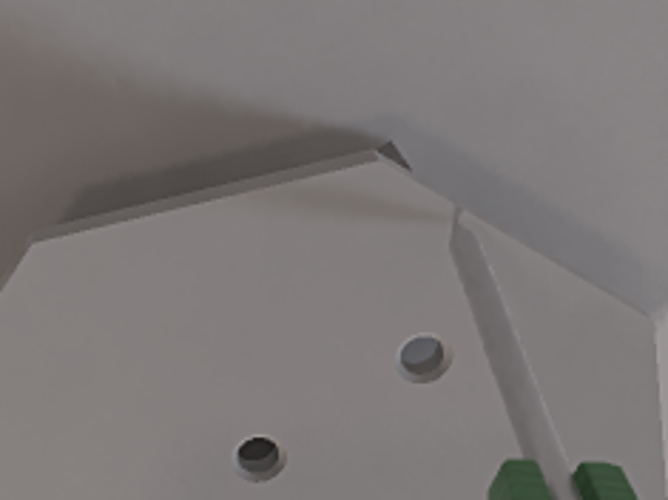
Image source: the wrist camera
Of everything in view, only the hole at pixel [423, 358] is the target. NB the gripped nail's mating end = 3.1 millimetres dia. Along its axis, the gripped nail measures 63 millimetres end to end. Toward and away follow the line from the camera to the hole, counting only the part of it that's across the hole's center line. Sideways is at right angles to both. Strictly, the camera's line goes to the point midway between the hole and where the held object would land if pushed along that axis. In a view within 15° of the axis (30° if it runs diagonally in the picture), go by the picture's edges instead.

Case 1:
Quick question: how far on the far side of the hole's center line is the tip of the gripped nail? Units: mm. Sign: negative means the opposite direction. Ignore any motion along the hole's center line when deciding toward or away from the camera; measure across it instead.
-12.4
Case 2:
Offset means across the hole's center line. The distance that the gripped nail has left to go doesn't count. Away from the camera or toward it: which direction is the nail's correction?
Away from the camera.
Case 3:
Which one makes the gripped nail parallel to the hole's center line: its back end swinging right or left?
Right
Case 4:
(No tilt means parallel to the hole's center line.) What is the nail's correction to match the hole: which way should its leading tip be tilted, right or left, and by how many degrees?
Left, 8 degrees
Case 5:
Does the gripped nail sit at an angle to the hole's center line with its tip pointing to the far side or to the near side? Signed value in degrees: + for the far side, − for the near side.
-6
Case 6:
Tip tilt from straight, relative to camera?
6° toward the camera.
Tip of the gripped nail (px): x=455, y=221
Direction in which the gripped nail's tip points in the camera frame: [0.06, -0.58, 0.82]
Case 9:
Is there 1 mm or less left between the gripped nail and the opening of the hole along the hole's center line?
Yes
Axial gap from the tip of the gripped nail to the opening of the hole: 0.2 mm
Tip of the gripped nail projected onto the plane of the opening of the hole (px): x=454, y=220
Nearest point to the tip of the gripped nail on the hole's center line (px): x=424, y=359
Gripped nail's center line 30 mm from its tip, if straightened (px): x=557, y=364
